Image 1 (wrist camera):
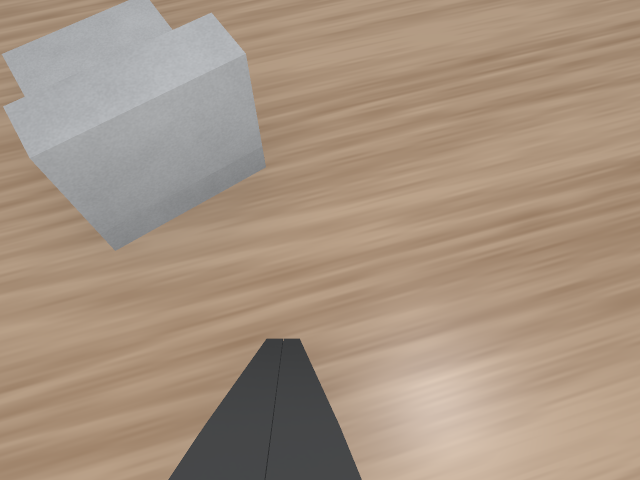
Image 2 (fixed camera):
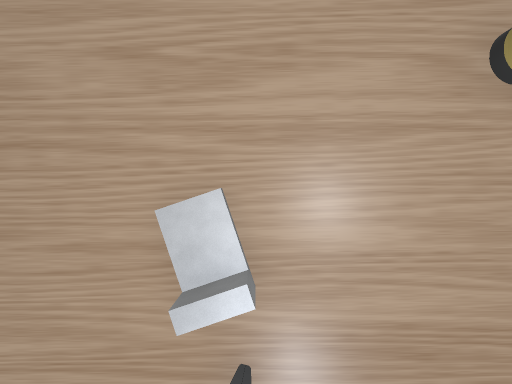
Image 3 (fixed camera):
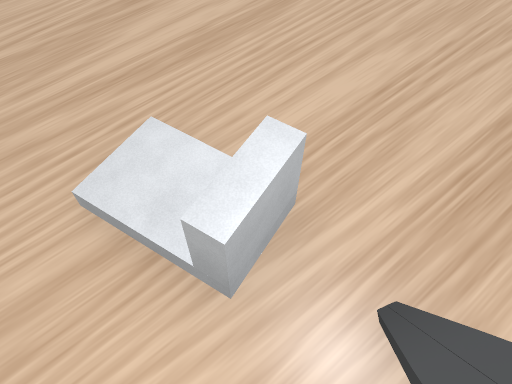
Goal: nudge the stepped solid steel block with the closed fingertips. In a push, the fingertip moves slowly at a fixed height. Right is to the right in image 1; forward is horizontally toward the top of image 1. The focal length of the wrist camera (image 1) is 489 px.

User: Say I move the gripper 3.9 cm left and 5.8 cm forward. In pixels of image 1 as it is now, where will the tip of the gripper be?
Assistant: [169, 168]

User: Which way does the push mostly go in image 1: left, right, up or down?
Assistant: up

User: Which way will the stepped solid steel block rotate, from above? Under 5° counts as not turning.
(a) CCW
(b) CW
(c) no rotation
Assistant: c

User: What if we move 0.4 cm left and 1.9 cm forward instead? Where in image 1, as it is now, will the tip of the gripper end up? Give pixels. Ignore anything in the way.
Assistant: [272, 280]
